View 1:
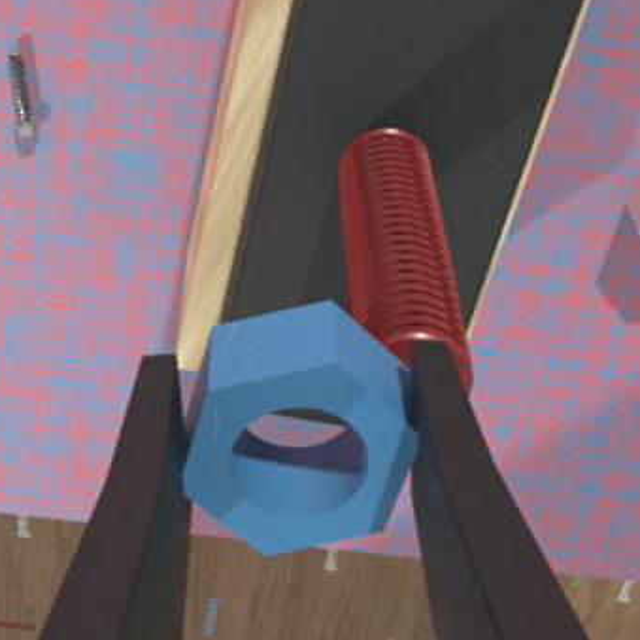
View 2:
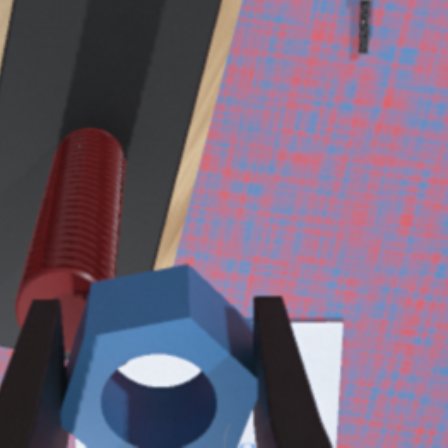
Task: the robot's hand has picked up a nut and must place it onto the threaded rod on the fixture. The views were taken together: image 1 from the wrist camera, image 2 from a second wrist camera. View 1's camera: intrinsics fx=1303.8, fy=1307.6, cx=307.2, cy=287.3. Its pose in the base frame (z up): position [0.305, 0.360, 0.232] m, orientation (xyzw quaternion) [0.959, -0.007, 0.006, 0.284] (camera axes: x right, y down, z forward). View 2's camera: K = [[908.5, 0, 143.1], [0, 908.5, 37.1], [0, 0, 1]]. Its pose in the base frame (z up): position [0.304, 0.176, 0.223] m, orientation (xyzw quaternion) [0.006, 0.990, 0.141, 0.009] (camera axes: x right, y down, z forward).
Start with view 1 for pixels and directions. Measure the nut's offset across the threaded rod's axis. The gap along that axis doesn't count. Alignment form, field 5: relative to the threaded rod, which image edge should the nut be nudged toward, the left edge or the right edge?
Right edge
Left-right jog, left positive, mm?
-15 mm
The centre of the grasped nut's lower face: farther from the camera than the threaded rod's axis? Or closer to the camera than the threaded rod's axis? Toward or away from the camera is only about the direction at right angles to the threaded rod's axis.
closer
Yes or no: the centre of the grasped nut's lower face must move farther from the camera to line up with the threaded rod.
yes
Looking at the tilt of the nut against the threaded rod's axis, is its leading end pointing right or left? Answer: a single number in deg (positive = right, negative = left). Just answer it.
-1
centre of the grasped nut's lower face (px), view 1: [296, 395]
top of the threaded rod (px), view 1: [414, 383]
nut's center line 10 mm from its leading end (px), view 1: [298, 444]
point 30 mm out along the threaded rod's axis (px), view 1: [437, 548]
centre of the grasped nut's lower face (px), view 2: [159, 342]
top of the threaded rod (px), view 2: [63, 312]
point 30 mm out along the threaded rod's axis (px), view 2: [39, 446]
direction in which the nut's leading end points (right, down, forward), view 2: [0.03, -0.31, 0.95]
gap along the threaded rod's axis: 5 mm
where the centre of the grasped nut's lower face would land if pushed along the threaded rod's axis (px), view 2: [159, 324]
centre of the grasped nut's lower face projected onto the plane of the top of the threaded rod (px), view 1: [296, 372]
